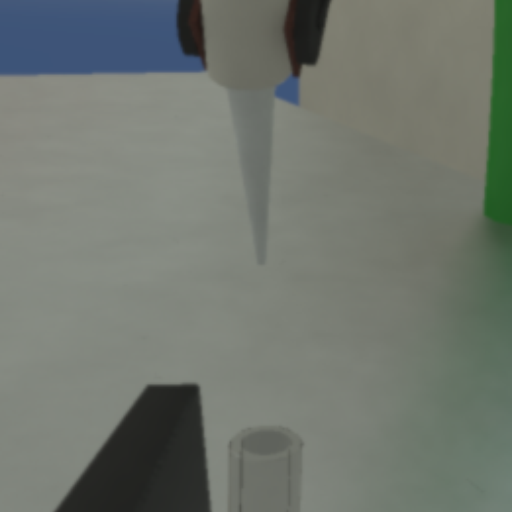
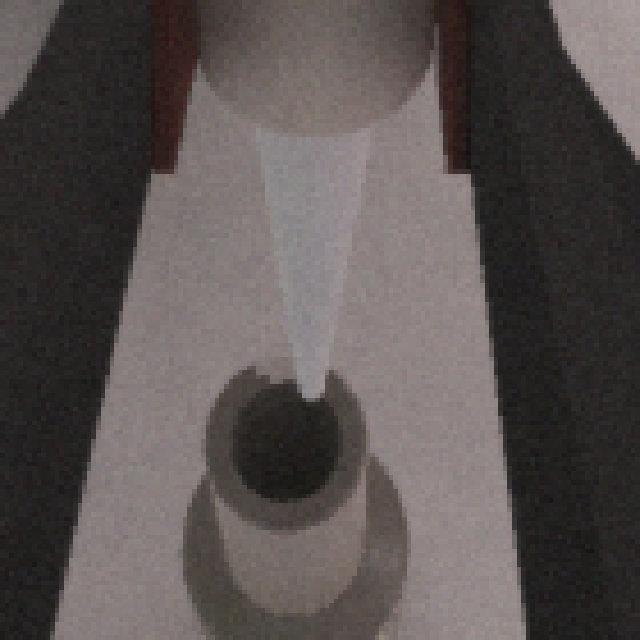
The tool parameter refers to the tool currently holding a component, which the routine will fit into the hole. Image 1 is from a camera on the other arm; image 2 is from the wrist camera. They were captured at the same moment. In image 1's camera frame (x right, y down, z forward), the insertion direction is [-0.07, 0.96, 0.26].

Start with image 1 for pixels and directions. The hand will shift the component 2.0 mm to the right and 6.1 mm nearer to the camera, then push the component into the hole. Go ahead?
Not yet. Tilt the component's rear end 4° to the right and 14° further from the camera, pivoting on its leading end. Then make that move, and push it straight in.

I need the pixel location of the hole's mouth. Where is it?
(266, 442)

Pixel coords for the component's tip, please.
(261, 262)

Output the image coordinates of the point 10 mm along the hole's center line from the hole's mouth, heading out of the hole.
(267, 403)

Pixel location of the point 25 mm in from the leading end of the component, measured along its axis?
(255, 165)

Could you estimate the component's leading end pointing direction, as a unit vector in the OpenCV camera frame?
[-0.05, 0.87, 0.50]

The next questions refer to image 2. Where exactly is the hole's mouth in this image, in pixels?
(285, 441)

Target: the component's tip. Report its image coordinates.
(311, 388)

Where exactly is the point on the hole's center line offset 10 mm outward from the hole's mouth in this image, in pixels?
(283, 415)

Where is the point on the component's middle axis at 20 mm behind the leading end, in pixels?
(312, 252)

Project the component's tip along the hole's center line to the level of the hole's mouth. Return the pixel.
(316, 500)

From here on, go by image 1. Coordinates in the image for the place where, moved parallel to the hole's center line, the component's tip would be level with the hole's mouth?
(257, 429)
